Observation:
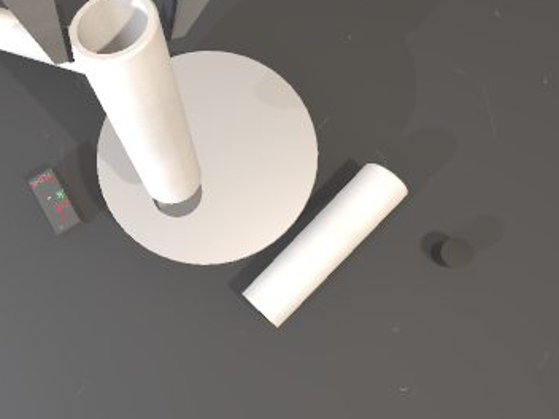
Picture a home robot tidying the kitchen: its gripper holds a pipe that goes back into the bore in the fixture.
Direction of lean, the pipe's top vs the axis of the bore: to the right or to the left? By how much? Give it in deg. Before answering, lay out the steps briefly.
Leading end at [172, 177]
50 mm back along its center line: [147, 113]
If it were straight, that would be at [158, 151]
The difference has a component of 11.6 px to the left
At about 3.04 px/mm, that's 11.6 / 3.04 = 3.8 mm
Its top leans asin(3.8 / 50) = 4° that way, so its leading end points to the right
So: Left, 4°
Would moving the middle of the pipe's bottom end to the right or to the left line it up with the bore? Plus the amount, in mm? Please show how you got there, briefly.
Leading end at [172, 177], bore at [176, 192]
Gap along the axis ≈ 36.1 mm
Pushed straight in, it lands at [179, 189]
Its miss has a component of 2.5 px to the right
Scale that way ≈ 2.05 px/mm
Offset = 2.5 / 2.05 = 1.2 mm
So: Left, 1.2 mm
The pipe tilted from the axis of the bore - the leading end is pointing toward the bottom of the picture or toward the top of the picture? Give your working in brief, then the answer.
Leading end at [172, 177]
50 mm back along its center line: [147, 113]
If it were straight, that would be at [158, 151]
The difference has a component of 39.8 px toward the top of the picture
At about 2.98 px/mm, that's 39.8 / 2.98 = 13.4 mm
Its top leans asin(13.4 / 50) = 16° that way, so its leading end points toward the bottom of the picture
So: Down
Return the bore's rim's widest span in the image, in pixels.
50 px
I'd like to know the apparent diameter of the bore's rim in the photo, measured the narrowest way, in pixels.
49 px
